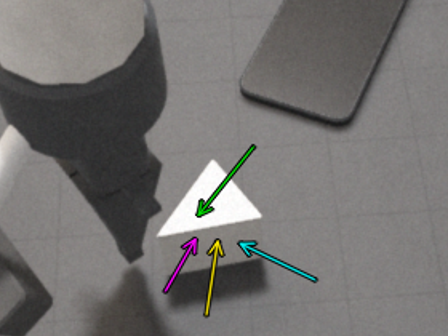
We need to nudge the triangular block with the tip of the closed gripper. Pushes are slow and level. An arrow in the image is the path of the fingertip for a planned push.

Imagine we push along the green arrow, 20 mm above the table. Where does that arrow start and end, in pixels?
From [253, 146] to [198, 214]

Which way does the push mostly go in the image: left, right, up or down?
down

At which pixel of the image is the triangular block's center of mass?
[213, 224]

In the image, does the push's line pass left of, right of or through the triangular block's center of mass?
Left of it

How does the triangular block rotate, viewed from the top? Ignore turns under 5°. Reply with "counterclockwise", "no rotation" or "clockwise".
counterclockwise
